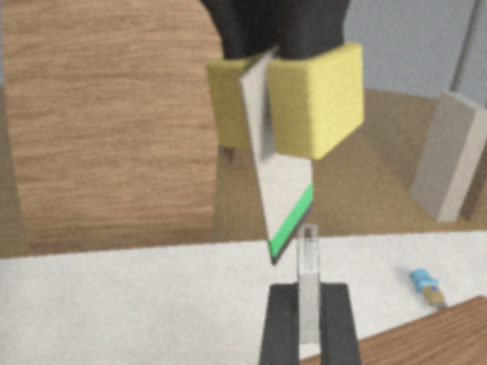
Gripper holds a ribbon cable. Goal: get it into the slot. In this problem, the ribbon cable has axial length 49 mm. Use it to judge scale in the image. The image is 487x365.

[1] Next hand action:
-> Swing the ribbon cable's tail end 21° away from the viewer, pivoting on its tip. Twist it 29° anticlockwise, as seen from its tail end. Move the ribbon cable 3.6 mm to the right and 11.6 mm away from the viewer. Then slide it straight in.
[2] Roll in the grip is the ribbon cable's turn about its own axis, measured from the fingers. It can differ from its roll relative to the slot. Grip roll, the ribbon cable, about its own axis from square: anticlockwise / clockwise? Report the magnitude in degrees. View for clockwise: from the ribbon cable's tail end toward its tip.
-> clockwise, 2°
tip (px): [292, 235]
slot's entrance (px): [308, 246]
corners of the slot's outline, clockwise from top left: [304, 227], [310, 227], [312, 269], [304, 269]
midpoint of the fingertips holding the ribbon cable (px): [292, 132]
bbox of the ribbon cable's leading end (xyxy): [271, 207, 312, 266]
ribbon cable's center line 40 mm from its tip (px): [279, 96]
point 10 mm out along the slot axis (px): [307, 215]
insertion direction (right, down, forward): [0.02, 0.77, 0.64]
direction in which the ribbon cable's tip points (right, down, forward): [0.04, 0.49, 0.87]
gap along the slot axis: 11.9 mm
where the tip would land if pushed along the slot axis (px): [294, 275]
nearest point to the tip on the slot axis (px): [307, 208]
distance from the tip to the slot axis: 12.1 mm
